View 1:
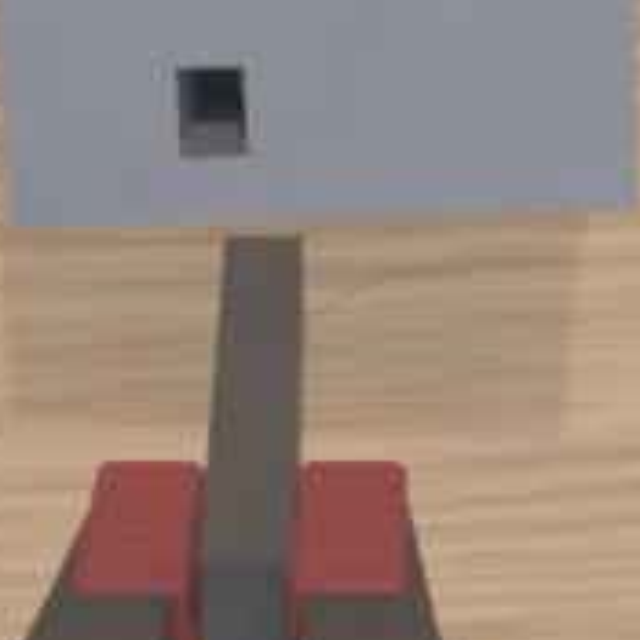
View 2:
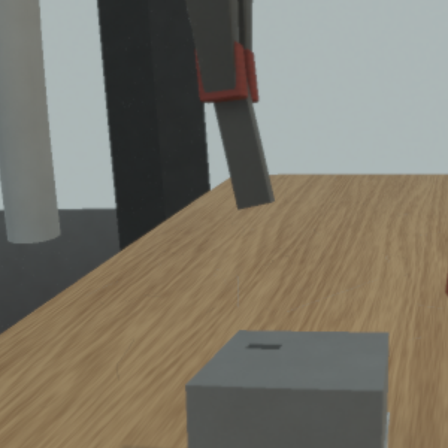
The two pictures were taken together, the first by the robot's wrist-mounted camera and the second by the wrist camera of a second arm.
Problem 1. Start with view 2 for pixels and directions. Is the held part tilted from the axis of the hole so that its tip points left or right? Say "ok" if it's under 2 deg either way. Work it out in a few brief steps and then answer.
Tip at (256, 205)
30 mm back along its center line: (233, 104)
If it were straight, that would be at (253, 102)
The difference has a component of 19.8 px left
At about 3.46 px/mm, that's 19.8 / 3.46 = 5.7 mm
Its rear end leans asin(5.7 / 30) = 11° that way, so its tip points right
=> Right

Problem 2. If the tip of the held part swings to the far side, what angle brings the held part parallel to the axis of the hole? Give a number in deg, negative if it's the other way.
1

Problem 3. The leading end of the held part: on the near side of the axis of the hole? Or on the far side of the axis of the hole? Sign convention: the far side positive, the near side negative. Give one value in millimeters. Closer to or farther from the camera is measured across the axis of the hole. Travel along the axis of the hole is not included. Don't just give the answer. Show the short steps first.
View 2: tip at (256, 205), hole at (263, 346)
View 1: tip at (265, 282), hole at (211, 114)
Let g be the gap along the axis, d the offset away from view 2's camera, and s the offset to the right in view 2
s ≈ -1.2 mm
In view 2 it looks 40.5 mm out along the axis: 0.97 g + 0.23 d = 40.5
In view 1 it looks 7.9 mm across the axis (right is positive): -0.91 d - 0.42 s = 7.9
Solving: g = 43.7 mm, d = -8.1 mm
=> -8.1

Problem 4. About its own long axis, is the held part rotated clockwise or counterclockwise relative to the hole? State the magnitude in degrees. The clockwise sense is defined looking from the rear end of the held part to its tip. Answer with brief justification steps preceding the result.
Across its tip, its midline runs from (240, 209) to (272, 202)
Matched to the hole, that would run from (240, 209) to (273, 202)
So it's rolled about 2° clockwise
=> 2 deg clockwise
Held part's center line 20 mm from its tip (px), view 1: (257, 429)
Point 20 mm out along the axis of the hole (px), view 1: (195, 186)
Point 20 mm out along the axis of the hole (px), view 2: (262, 281)
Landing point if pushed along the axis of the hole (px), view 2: (259, 352)
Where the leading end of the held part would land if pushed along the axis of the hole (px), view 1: (287, 109)
